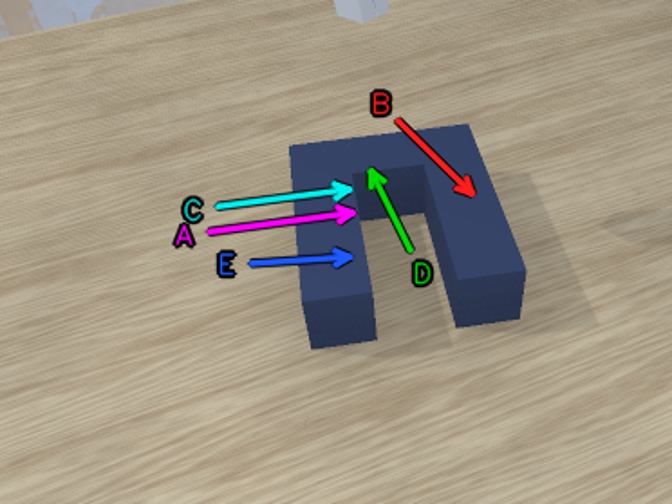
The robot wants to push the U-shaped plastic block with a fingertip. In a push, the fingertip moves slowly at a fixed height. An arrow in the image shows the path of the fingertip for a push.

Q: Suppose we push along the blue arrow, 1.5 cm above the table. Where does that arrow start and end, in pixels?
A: From [251, 263] to [349, 256]

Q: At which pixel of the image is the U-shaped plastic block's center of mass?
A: [395, 219]

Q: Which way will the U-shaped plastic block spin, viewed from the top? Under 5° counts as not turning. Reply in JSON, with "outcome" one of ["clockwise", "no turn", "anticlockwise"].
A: {"outcome": "anticlockwise"}
